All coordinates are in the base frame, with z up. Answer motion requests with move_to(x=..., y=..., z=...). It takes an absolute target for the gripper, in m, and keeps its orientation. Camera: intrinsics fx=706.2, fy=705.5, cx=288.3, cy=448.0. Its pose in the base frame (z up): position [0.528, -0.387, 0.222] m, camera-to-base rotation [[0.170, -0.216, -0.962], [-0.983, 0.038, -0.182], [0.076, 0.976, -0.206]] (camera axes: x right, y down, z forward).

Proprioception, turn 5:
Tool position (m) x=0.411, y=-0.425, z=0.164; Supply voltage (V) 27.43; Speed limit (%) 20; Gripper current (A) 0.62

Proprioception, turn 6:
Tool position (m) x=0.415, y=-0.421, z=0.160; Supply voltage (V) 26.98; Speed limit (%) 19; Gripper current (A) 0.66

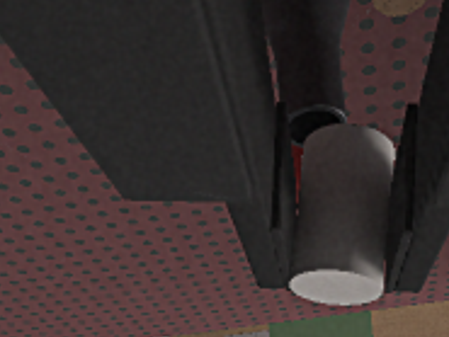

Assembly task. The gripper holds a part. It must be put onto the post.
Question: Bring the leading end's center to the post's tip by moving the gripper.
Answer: move_to(x=0.413, y=-0.416, z=0.155)
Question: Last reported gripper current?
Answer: 0.66 A
